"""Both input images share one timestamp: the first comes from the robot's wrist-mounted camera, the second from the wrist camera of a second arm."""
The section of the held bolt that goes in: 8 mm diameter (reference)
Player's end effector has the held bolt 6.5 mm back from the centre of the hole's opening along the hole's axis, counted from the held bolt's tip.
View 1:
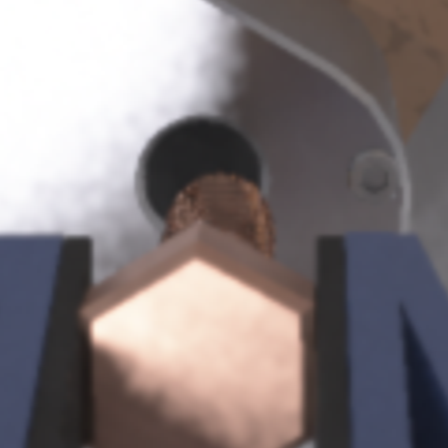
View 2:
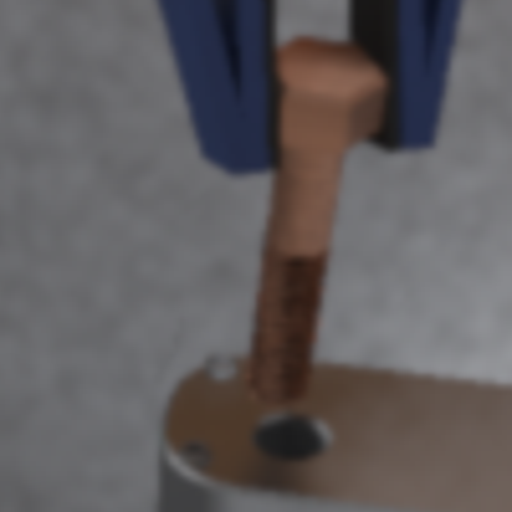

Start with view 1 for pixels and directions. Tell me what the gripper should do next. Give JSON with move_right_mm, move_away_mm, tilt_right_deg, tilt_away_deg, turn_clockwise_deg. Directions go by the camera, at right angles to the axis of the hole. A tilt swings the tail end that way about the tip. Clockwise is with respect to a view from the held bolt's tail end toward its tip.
{"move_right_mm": -1.7, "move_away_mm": -1.6, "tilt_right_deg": 1, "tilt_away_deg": 7, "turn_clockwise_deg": 0}

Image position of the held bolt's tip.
(220, 228)

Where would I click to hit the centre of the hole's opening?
(202, 180)

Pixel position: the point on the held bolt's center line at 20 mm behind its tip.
(212, 281)

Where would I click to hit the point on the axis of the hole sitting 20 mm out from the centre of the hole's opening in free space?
(191, 262)

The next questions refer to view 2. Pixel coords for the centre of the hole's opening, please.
(290, 436)

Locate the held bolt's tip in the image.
(276, 388)

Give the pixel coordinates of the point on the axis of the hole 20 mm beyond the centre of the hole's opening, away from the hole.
(301, 299)

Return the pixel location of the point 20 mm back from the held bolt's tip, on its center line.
(295, 259)

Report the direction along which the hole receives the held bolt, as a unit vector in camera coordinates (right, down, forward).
[-0.05, 0.83, 0.56]

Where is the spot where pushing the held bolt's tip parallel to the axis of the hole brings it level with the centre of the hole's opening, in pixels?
(273, 431)

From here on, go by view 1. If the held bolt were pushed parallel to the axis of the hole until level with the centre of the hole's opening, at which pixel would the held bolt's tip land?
(223, 202)

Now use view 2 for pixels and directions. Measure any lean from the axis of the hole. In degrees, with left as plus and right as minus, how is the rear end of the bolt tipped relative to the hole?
-3°

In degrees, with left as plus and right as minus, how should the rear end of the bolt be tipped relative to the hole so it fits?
+3°
